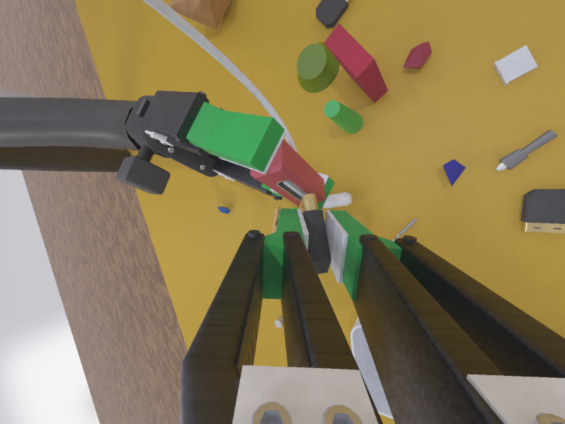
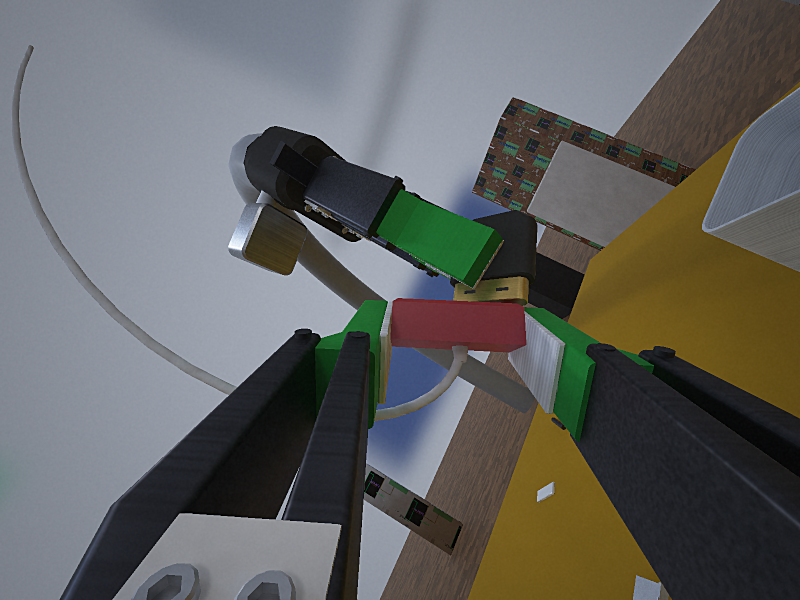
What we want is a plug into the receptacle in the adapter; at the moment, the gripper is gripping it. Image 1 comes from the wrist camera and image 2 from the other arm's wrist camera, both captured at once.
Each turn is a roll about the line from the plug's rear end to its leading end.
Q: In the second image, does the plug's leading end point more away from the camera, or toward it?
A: Toward
